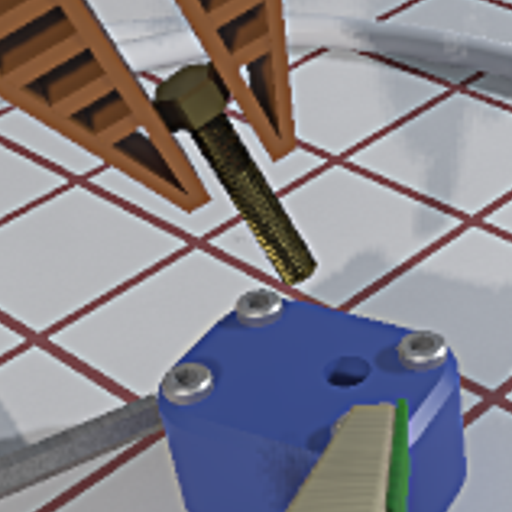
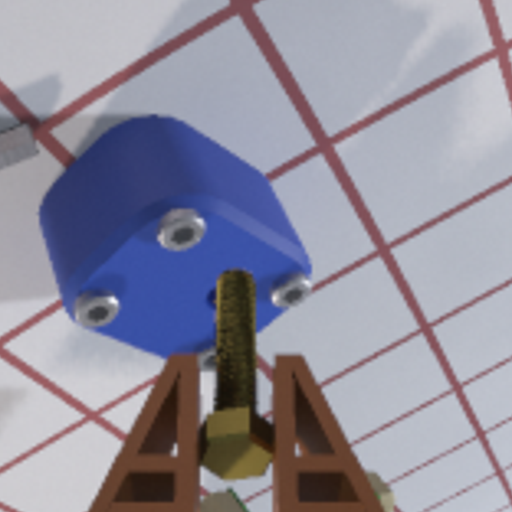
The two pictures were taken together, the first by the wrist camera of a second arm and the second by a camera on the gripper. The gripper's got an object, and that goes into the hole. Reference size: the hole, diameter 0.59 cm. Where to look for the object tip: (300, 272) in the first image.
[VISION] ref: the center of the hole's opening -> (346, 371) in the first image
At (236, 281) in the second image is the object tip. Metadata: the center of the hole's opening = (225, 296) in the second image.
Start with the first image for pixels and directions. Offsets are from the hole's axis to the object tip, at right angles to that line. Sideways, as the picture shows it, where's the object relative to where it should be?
Too far left

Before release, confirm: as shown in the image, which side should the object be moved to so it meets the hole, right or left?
Right

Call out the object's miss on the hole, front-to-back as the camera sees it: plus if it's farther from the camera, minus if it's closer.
+11 mm

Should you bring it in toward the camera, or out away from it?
In toward the camera

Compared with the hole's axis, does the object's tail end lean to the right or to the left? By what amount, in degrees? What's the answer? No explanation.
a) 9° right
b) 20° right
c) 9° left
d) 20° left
d

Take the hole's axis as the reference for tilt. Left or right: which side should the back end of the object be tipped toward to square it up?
Right

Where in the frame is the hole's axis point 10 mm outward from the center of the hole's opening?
(337, 304)

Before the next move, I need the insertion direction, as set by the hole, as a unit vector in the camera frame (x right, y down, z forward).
[0.05, 0.75, 0.66]

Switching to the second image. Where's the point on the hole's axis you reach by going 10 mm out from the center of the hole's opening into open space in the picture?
(249, 350)

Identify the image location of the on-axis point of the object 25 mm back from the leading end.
(235, 436)

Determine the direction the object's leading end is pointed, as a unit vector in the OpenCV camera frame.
[0.00, -0.78, 0.62]

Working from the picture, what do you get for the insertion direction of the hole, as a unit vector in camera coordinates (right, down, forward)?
[-0.32, -0.81, 0.49]

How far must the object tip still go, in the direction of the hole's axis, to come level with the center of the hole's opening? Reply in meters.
0.007 m

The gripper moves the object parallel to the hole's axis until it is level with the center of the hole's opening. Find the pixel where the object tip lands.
(217, 241)

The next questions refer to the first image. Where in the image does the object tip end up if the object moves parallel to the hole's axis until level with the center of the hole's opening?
(308, 321)
